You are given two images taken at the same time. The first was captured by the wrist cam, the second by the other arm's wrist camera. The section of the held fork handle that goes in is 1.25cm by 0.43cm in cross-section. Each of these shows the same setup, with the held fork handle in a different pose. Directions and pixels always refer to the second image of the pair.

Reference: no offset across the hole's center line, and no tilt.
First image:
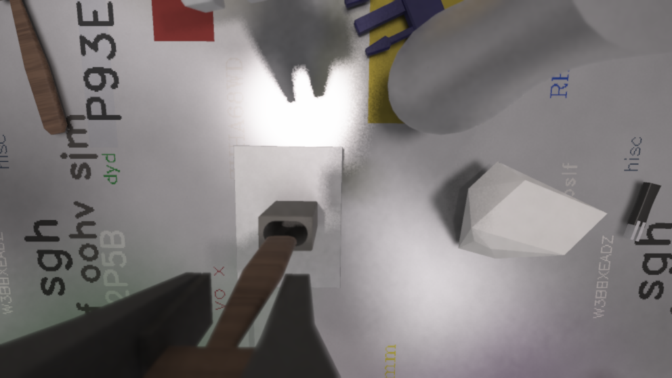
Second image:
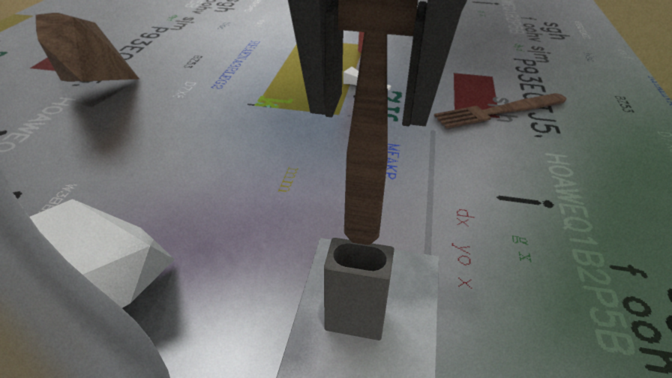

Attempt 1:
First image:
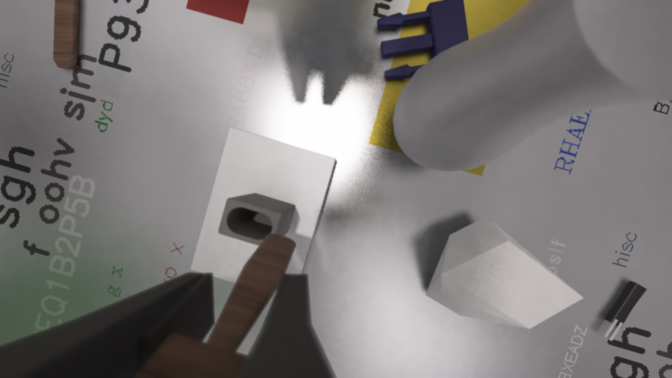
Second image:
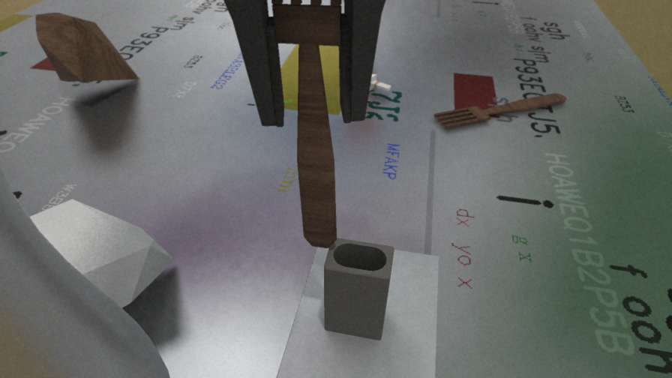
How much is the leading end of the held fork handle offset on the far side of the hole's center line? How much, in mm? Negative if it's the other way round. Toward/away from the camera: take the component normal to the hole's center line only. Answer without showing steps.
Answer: 5
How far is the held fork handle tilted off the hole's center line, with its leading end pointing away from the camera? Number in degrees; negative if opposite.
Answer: -4.9
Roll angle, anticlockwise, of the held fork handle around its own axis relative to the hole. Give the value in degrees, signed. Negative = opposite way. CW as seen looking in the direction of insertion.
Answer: -1.7
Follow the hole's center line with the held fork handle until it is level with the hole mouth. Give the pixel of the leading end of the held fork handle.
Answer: x=320, y=246

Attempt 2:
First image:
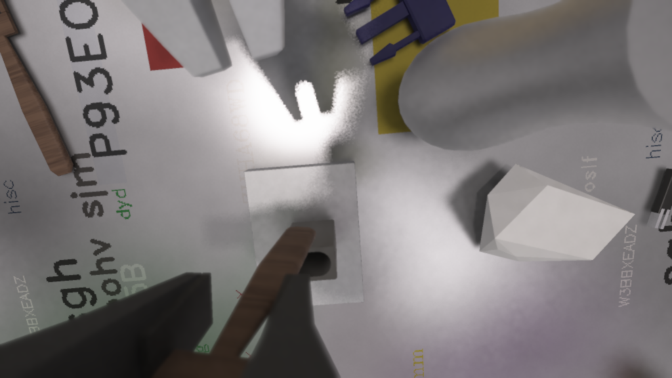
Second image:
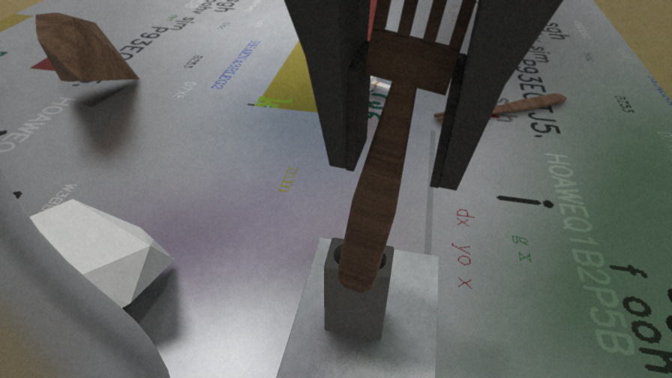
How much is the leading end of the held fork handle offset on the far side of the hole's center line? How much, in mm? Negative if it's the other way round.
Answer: -17
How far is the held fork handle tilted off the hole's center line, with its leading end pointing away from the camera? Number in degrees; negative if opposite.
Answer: 0.3
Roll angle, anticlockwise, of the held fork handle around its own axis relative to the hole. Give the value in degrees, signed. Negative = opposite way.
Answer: -6.8
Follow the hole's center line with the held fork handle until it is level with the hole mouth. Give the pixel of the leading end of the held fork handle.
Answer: x=352, y=295

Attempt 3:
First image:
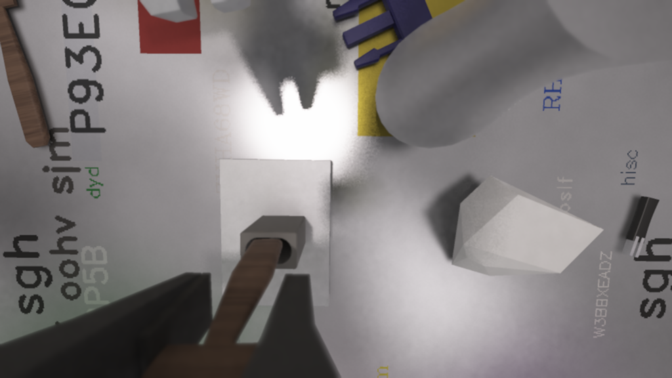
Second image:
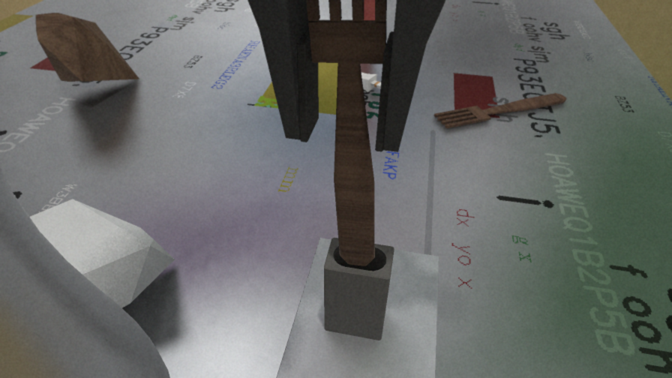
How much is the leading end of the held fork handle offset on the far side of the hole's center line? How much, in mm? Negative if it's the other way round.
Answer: -4
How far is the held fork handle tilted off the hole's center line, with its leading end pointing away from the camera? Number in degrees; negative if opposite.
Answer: -1.0
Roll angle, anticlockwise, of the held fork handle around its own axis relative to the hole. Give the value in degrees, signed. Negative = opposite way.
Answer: 0.0
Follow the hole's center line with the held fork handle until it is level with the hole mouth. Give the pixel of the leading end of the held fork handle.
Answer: x=357, y=265

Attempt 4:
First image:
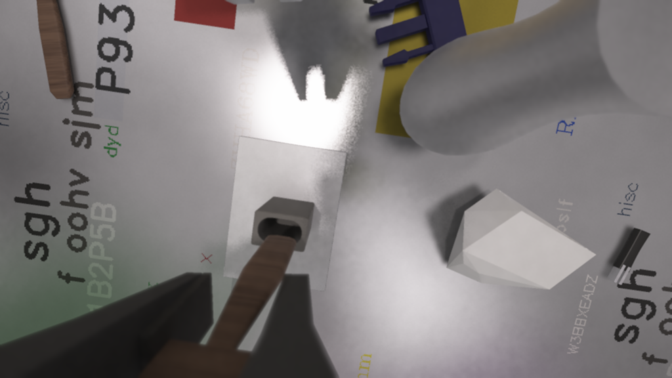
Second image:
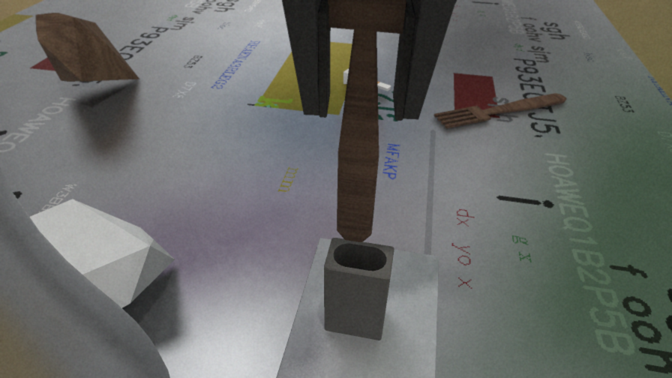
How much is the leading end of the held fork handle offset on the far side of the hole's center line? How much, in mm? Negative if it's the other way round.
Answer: 1
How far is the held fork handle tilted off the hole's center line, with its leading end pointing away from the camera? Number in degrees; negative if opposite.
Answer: 0.0
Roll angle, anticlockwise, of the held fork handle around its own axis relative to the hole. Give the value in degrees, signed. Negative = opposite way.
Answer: 0.0
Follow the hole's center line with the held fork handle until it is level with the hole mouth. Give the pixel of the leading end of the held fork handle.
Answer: x=352, y=254

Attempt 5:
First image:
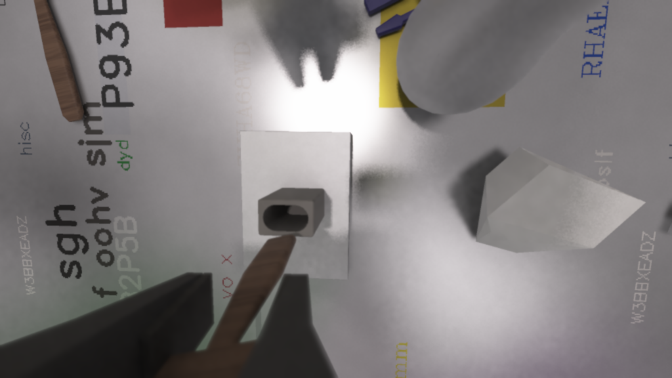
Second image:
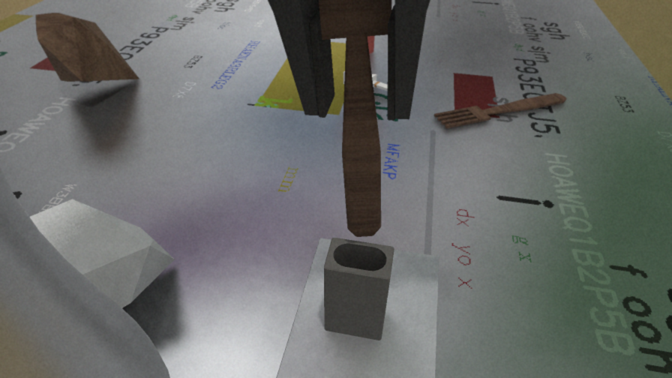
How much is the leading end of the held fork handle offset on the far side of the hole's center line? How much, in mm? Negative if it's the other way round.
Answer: 8
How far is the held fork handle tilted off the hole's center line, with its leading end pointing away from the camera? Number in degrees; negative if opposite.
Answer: -0.5
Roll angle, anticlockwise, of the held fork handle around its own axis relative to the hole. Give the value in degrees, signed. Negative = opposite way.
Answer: 12.4
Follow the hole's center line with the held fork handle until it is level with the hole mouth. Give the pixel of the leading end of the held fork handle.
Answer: x=364, y=241
